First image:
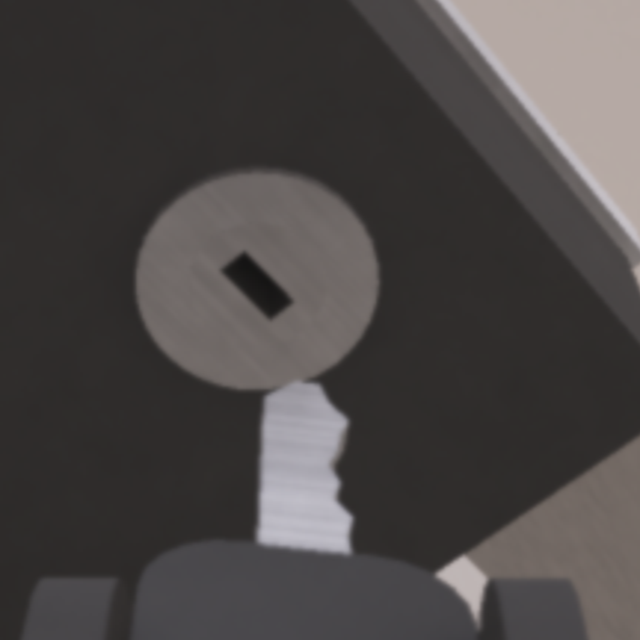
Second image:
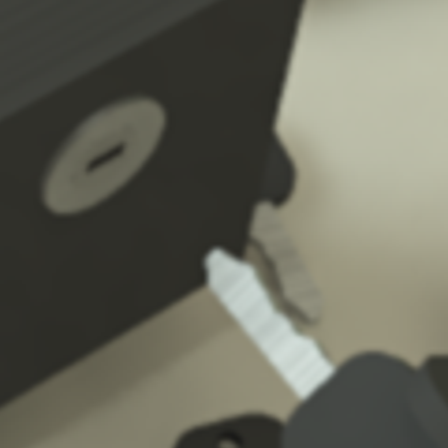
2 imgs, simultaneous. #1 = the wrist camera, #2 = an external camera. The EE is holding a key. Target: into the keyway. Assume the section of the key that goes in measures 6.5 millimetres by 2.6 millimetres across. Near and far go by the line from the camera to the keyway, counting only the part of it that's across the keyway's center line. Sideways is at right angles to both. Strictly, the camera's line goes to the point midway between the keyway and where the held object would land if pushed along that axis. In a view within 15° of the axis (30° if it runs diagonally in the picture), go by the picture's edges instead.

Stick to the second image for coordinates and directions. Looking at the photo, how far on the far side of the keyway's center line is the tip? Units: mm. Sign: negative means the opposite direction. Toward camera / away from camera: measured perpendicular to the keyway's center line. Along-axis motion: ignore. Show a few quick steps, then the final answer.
The second image: tip at (216, 255), keyway at (105, 157)
The first image: tip at (304, 397), keyway at (257, 285)
Let g be the gap along the axis, d the offset away from the second image's camera, and s the offset to the right in the second image
s ≈ 1.9 mm
In the second image it looks 20.4 mm out along the axis: 0.91 g + 0.42 d = 20.4
In the first image it looks 8.9 mm out along the axis: 0.46 g + 0.82 d + 0.34 s = 8.9
Solving: g = 24.0 mm, d = -3.4 mm
Final answer: -3.4

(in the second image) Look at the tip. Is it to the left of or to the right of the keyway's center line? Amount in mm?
right, 1.9 mm

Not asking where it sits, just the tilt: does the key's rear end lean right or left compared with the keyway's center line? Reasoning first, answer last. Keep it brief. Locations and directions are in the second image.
Tip at (216, 255)
30 mm back along its center line: (349, 416)
If it were straight, that would be at (362, 408)
The difference has a component of 15.0 px left
At about 7.45 px/mm, that's 15.0 / 7.45 = 2.0 mm
Its rear end leans asin(2.0 / 30) = 4° that way, so its tip points right
Final answer: left

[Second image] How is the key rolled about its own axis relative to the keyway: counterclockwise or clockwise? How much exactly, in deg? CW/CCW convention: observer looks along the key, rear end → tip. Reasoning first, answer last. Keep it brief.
Across its tip, its midline runs from (211, 260) to (221, 250)
Matched to the keyway, that would run from (210, 258) to (222, 252)
So it's rolled about 42° counterclockwise
Final answer: counterclockwise, 42 degrees
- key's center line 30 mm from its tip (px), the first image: (304, 616)
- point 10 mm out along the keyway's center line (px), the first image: (260, 340)
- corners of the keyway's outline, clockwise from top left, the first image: (219, 270), (244, 249), (295, 301), (269, 321)
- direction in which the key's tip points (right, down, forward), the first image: [0.00, -0.55, 0.83]
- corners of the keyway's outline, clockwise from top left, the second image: (87, 162), (124, 140), (122, 153), (85, 174)
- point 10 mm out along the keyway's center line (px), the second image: (149, 203)
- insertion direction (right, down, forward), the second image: [-0.54, -0.62, 0.57]
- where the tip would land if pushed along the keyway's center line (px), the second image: (107, 141)
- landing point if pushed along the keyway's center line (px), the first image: (291, 257)

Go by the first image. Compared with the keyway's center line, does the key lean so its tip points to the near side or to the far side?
far side

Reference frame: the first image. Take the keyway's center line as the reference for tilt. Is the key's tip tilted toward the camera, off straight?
No.
